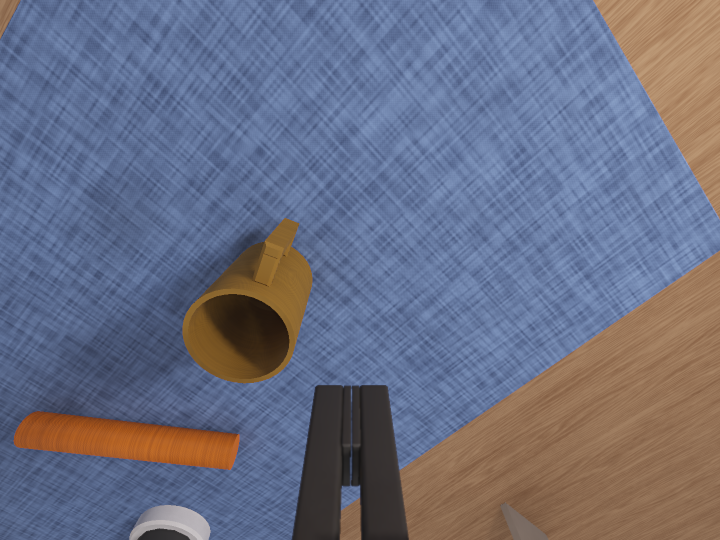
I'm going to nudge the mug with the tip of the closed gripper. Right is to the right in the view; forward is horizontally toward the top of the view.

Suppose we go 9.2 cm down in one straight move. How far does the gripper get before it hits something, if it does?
All the way
